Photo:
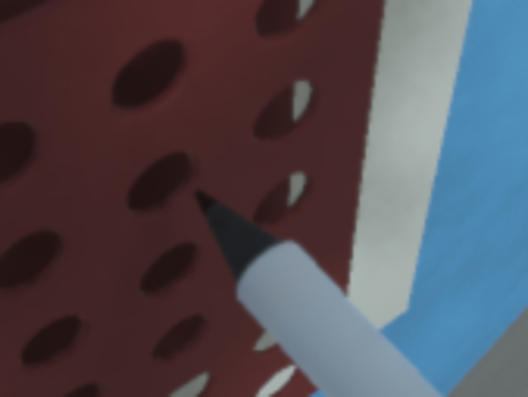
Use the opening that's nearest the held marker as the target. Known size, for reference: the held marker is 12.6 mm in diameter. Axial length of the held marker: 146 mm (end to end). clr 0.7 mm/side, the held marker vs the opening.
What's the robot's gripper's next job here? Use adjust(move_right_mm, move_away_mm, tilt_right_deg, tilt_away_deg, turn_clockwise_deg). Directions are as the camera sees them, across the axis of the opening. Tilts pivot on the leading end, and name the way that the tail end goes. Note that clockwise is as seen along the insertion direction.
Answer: adjust(-3.7, 4.1, 0, 0, 0)
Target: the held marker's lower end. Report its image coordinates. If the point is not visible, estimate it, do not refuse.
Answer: (196, 191)
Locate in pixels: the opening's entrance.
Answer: (163, 186)
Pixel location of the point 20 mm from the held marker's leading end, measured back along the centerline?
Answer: (270, 274)
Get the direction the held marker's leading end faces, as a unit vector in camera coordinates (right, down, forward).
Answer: [-0.69, -0.62, 0.37]
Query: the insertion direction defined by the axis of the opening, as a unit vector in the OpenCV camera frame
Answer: [-0.69, -0.62, 0.37]
